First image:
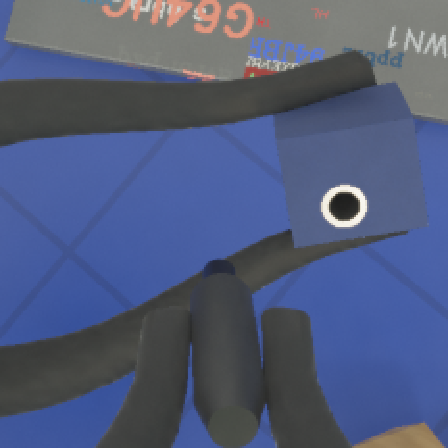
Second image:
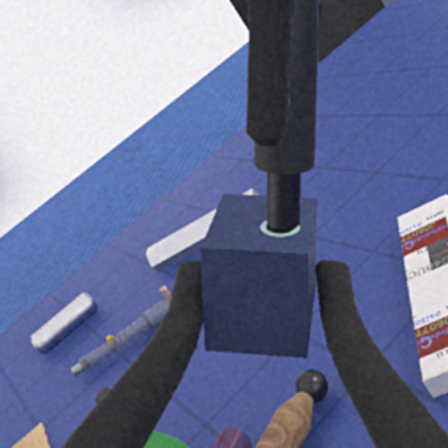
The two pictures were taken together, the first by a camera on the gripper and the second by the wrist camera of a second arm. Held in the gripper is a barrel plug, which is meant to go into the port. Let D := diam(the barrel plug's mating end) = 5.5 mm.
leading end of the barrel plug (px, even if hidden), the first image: x=218, y=271
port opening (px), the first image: x=344, y=206
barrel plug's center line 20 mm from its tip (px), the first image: x=223, y=328
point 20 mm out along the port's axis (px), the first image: x=355, y=253
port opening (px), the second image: x=280, y=227
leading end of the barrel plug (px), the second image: x=283, y=227
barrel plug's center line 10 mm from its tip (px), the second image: x=284, y=169
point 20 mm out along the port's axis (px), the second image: x=280, y=132
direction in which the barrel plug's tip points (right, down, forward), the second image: [-0.01, 0.96, 0.29]
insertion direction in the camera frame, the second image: [0.01, 0.94, 0.34]
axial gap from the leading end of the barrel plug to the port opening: 12 mm
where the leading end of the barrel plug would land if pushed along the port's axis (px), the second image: x=283, y=290
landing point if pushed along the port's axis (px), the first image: x=220, y=242
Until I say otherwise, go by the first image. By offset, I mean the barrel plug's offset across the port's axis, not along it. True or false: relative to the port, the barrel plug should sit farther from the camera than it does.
False
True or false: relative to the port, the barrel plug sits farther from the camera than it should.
True
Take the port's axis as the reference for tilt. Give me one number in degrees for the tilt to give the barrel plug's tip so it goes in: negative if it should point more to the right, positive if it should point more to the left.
-3.5°
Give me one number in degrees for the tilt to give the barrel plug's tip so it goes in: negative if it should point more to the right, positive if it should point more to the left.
-3.5°
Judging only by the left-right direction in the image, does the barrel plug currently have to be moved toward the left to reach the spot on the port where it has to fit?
No
